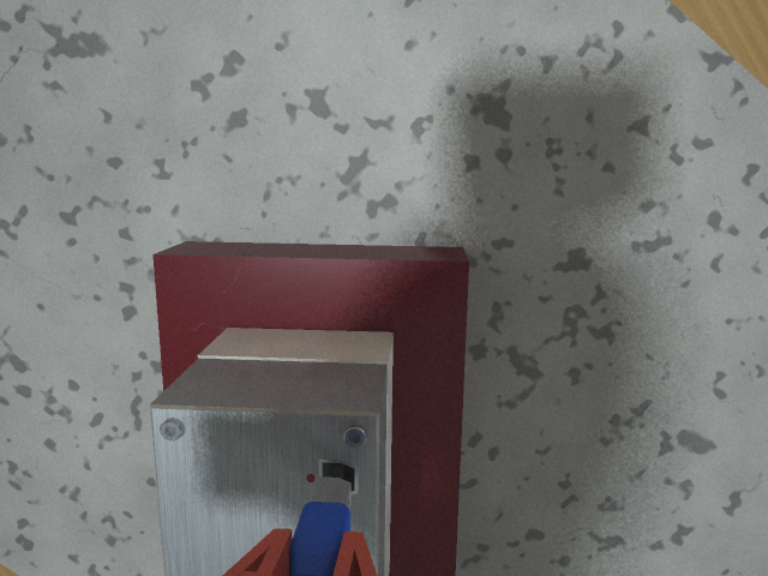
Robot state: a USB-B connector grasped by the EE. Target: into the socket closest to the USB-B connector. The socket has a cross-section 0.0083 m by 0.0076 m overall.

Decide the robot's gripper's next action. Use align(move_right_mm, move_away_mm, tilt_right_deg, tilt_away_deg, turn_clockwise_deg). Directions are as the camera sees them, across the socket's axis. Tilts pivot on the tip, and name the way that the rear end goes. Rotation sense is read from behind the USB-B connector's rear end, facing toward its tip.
align(-0.1, 0.0, 0, 0, 0)
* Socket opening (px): [338, 478]
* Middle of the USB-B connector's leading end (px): [335, 492]
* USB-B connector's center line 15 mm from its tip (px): [324, 535]
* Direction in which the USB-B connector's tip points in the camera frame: [0.06, -0.22, 0.97]
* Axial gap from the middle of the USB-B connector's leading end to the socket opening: 5.6 mm
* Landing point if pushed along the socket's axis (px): [338, 479]
